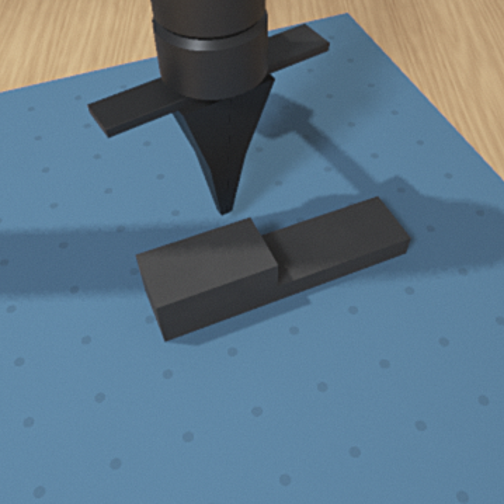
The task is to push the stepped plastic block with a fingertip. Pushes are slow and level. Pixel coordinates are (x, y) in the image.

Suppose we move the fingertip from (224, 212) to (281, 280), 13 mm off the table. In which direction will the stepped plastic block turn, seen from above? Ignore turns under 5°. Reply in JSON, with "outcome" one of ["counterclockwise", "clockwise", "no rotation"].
{"outcome": "clockwise"}
